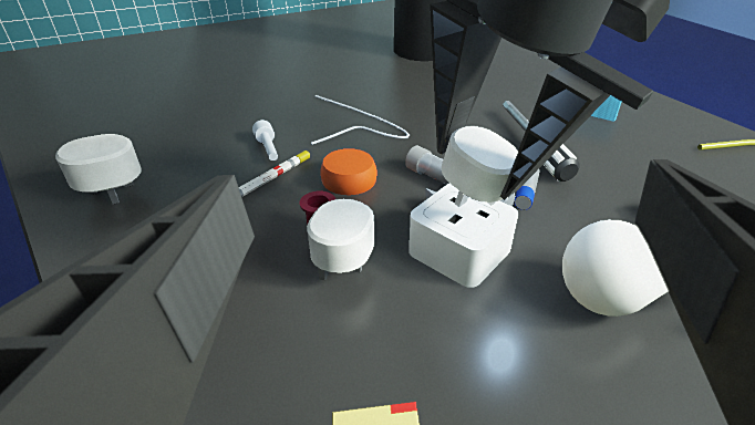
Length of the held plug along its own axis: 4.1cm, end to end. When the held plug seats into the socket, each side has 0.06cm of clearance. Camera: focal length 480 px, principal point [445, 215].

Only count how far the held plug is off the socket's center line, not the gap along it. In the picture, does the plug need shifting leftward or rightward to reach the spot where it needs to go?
It needs shifting leftward.

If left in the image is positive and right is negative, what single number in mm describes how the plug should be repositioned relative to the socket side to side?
+2.4 mm

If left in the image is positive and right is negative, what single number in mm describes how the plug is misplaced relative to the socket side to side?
-2.4 mm

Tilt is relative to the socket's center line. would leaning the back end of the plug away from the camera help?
yes

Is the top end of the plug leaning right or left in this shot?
Right.

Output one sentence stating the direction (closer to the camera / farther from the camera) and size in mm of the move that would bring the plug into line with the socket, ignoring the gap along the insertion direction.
Move it 4.3 mm farther from the camera.

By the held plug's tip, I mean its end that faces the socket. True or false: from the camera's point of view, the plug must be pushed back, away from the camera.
True

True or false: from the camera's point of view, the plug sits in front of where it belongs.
True
